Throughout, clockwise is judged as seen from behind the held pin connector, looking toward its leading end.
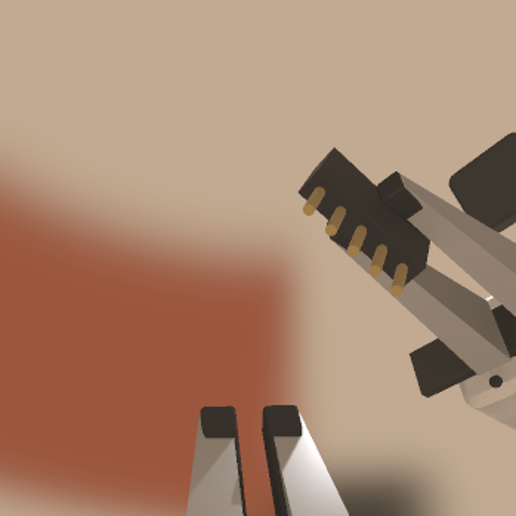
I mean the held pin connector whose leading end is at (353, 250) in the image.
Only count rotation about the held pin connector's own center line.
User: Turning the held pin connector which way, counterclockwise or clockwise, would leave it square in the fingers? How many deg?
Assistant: 8° counterclockwise
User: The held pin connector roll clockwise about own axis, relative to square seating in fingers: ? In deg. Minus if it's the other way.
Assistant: 8
